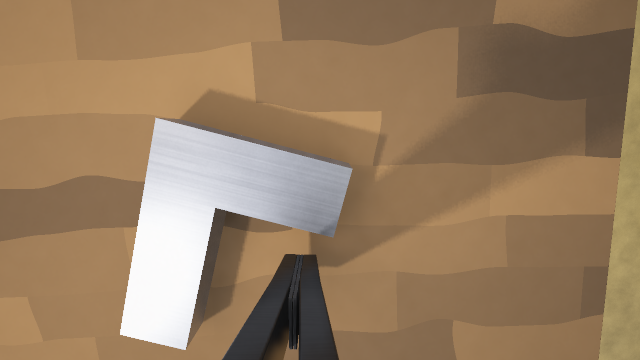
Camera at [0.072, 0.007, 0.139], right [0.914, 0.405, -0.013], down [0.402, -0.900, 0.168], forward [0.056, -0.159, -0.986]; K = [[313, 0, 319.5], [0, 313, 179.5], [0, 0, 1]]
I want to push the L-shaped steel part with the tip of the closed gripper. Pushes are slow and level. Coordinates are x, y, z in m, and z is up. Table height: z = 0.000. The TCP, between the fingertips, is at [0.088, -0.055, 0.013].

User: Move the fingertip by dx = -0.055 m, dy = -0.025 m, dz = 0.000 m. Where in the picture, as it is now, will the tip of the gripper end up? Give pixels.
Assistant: [162, 274]

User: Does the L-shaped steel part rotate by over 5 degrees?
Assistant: Yes.
